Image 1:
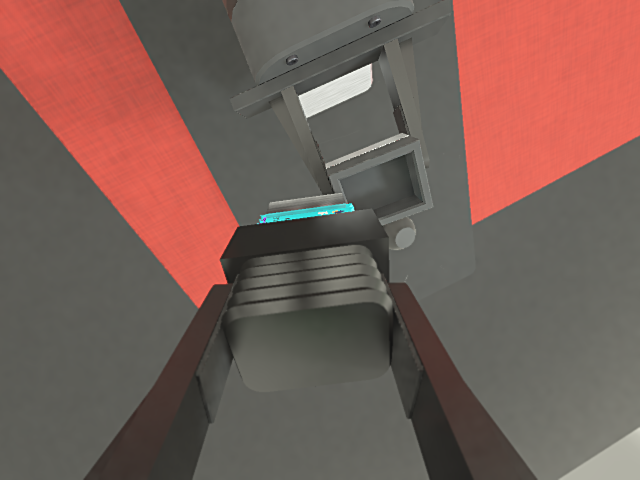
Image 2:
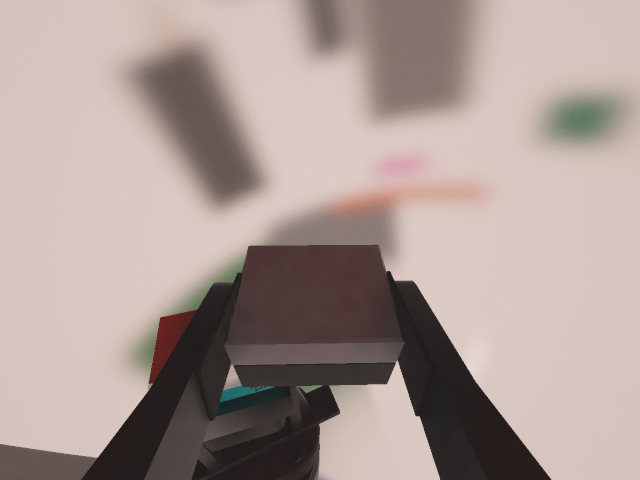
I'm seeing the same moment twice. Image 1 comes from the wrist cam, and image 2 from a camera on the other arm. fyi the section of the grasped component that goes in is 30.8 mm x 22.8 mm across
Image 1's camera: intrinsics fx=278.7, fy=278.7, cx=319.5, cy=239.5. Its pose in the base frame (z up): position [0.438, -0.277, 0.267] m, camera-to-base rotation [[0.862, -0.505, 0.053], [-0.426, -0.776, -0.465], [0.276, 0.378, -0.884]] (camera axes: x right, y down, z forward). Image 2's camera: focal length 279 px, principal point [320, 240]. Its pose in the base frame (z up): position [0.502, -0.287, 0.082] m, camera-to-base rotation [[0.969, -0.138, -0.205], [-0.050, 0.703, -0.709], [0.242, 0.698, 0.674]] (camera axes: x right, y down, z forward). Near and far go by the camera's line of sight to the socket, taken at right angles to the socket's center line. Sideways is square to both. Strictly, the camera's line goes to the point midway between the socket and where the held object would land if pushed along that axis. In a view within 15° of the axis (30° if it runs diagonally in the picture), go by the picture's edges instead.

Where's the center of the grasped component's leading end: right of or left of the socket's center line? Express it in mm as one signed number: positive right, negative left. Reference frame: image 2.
-31.9
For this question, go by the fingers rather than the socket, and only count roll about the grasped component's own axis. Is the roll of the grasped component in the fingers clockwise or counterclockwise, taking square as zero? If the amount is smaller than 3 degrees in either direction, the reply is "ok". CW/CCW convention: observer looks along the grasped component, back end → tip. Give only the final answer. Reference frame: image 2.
counterclockwise
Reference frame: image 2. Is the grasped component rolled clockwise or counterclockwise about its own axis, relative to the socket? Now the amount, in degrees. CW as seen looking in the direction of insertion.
clockwise, 14 degrees
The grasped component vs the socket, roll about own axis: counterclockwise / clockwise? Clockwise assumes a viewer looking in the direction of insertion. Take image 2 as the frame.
clockwise
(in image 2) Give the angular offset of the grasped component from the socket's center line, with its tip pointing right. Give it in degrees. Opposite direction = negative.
0
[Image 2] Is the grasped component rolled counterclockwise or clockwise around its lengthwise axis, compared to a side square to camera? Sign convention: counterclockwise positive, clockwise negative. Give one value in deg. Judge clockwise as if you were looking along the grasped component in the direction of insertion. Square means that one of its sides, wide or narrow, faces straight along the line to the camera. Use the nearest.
23
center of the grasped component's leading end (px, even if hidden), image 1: [309, 220]
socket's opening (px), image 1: [382, 192]
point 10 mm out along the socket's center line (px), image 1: [388, 199]
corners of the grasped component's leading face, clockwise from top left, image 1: [272, 202], [339, 193], [344, 238], [281, 246]
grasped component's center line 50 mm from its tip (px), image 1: [310, 288]
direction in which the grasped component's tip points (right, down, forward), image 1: [-0.04, -0.45, 0.89]
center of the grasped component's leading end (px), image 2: [205, 335]
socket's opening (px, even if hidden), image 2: [314, 333]
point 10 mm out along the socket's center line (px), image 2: [314, 349]
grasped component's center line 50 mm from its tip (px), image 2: [237, 395]
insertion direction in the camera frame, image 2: [0.01, -0.74, -0.67]
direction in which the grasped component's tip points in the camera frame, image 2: [0.00, -0.74, -0.67]
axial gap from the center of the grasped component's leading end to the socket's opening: 0.9 mm
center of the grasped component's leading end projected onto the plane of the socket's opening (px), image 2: [204, 334]
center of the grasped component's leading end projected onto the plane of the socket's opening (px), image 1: [309, 220]
